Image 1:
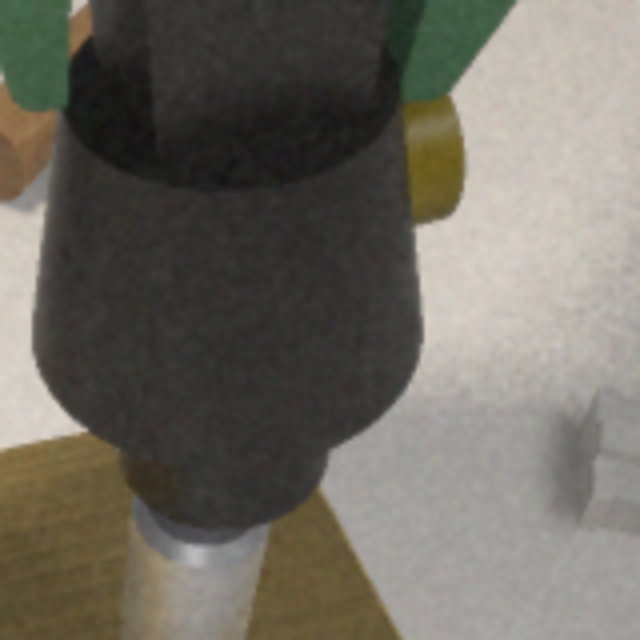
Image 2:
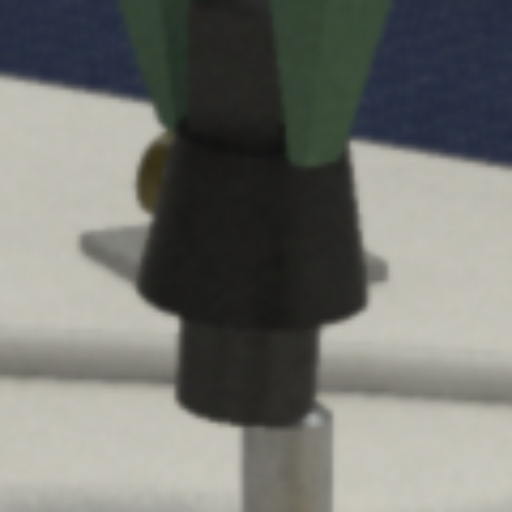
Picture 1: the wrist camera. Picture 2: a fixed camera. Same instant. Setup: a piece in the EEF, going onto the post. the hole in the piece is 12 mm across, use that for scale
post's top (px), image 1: (202, 502)
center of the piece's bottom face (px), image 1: (222, 448)
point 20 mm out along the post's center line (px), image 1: (232, 314)
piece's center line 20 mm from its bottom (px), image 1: (225, 259)
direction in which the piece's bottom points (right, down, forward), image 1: [0.08, 0.61, 0.79]
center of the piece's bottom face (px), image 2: (245, 402)
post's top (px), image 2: (286, 406)
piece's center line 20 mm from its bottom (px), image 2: (255, 244)
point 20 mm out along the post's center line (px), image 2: (284, 244)
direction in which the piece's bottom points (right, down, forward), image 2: [-0.05, 0.93, 0.37]
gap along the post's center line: 1.0 mm
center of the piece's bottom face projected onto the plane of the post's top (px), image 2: (245, 410)
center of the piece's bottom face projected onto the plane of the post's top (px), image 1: (221, 456)
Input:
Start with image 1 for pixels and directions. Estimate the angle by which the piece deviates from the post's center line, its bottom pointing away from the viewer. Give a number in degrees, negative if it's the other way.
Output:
+2
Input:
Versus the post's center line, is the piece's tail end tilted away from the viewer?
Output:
no
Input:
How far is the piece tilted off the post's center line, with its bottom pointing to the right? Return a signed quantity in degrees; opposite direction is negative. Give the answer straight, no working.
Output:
+6
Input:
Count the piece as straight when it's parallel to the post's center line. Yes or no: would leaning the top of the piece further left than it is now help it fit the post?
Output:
no
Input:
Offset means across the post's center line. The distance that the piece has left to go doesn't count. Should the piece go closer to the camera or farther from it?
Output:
Closer
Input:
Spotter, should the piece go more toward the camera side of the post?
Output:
Yes
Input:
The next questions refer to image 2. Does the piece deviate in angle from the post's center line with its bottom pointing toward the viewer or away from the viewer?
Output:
away
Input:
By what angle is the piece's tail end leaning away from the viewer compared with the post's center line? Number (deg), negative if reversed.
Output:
-4
